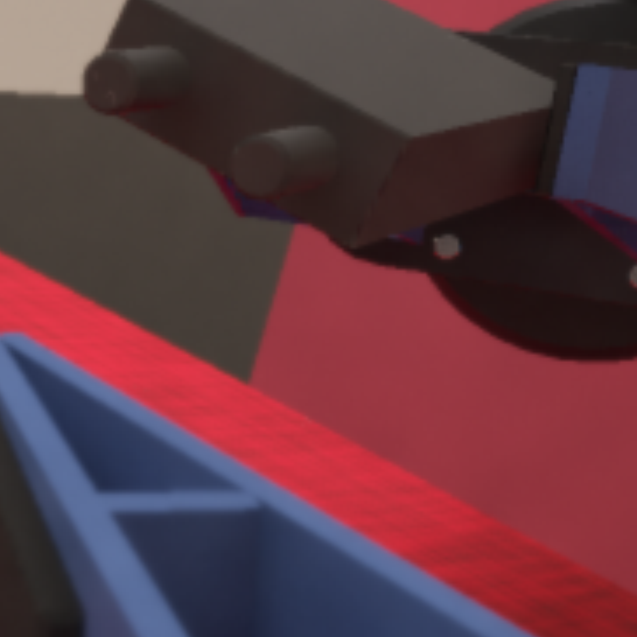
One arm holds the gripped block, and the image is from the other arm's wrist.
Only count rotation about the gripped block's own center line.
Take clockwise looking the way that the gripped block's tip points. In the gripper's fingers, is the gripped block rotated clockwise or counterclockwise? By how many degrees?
counterclockwise, 20 deg
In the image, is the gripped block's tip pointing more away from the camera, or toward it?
toward
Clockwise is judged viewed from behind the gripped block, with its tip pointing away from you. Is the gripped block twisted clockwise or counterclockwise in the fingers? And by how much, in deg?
counterclockwise, 20 deg
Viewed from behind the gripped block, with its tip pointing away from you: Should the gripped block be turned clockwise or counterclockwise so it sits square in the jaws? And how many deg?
clockwise, 20 deg
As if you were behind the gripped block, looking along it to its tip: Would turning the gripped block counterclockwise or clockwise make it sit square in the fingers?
clockwise
